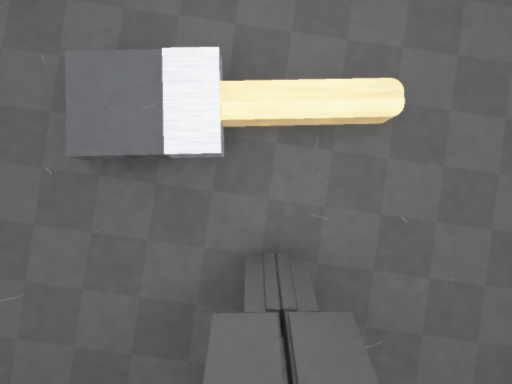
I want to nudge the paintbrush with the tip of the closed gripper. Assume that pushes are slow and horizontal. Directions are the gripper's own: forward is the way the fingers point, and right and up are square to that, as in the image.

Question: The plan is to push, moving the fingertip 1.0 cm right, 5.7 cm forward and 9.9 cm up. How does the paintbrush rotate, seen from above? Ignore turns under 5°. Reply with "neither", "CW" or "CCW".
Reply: CCW
